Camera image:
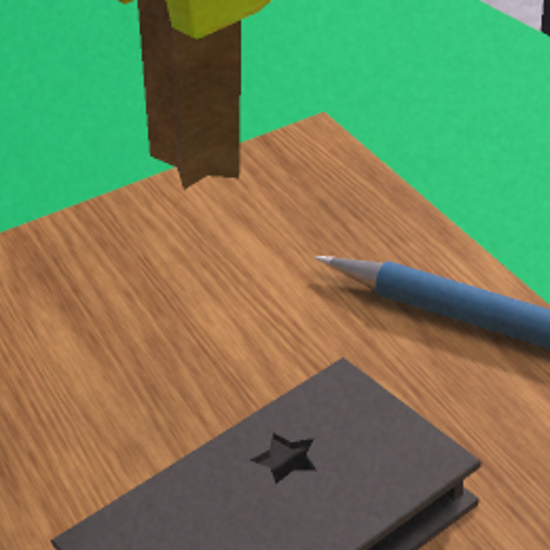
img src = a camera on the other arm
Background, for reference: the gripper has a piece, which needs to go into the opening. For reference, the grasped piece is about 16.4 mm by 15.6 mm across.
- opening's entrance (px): [286, 456]
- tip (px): [199, 159]
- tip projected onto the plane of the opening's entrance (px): [257, 475]
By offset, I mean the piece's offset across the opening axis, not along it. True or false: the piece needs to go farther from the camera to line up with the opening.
True
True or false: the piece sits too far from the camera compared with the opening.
False
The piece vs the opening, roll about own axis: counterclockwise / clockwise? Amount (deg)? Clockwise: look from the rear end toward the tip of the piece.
0 deg
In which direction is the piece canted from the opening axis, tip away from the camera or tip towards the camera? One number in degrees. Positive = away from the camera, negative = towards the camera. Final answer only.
11
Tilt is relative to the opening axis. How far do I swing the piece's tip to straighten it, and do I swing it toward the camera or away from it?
11°, toward the camera
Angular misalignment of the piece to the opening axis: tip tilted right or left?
left
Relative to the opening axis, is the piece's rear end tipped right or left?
right
